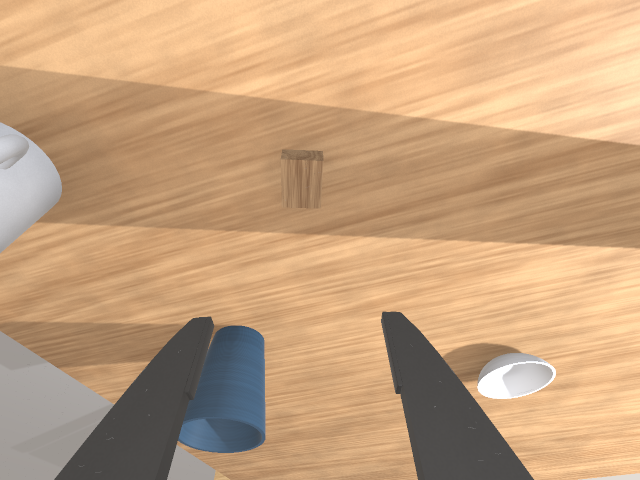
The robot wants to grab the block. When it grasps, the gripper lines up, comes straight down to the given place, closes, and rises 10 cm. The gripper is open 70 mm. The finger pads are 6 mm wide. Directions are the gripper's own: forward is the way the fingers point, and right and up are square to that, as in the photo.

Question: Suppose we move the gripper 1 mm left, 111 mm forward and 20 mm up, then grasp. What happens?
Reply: It's held firmly, and lifts cleanly.

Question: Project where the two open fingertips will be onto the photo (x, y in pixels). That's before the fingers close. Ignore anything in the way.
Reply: [246, 159] and [354, 156]

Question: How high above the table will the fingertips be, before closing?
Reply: 7 mm
